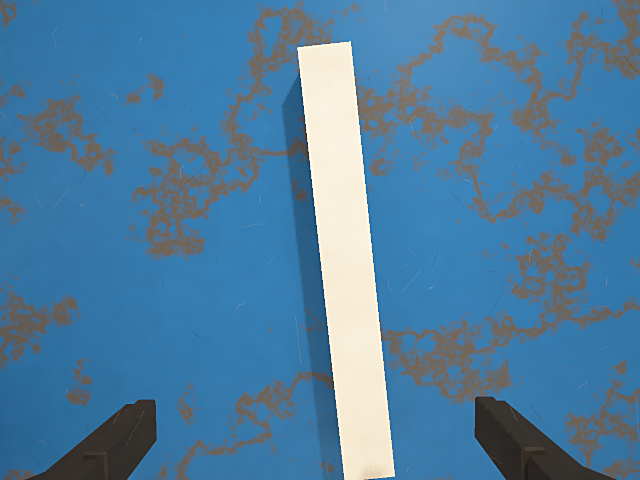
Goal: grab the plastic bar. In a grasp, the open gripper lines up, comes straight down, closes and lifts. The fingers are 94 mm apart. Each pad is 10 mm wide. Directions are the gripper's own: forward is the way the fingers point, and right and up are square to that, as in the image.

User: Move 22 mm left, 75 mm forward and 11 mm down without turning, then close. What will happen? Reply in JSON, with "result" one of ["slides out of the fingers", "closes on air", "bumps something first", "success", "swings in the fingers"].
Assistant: {"result": "bumps something first"}
